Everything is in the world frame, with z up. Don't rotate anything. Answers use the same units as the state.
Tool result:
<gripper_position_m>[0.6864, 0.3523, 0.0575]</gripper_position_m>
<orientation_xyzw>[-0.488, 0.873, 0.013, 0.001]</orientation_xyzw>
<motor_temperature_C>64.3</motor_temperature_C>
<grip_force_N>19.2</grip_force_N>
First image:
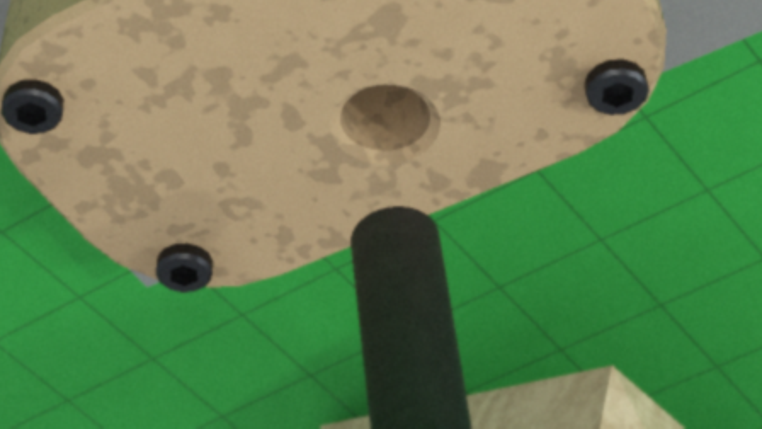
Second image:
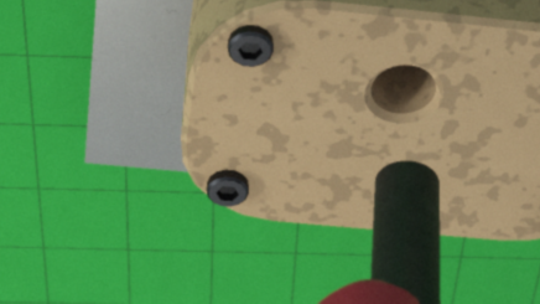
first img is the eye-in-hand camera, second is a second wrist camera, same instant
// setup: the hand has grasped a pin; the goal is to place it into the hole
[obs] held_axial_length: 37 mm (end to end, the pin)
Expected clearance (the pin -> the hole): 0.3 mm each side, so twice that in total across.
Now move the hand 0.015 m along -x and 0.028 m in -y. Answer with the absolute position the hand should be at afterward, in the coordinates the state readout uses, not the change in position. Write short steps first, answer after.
Now at [0.6864, 0.3523, 0.0575]
Move by [-0.0150, -0.0280, 0.0000]
x: 0.6864 - 0.0150 = 0.6714
y: 0.3523 - 0.0280 = 0.3243
z: 0.0575 + 0.0000 = 0.0575
Final answer: [0.6714, 0.3243, 0.0575]

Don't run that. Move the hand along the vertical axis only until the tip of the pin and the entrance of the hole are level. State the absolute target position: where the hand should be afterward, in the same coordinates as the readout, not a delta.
[0.6864, 0.3523, 0.0456]
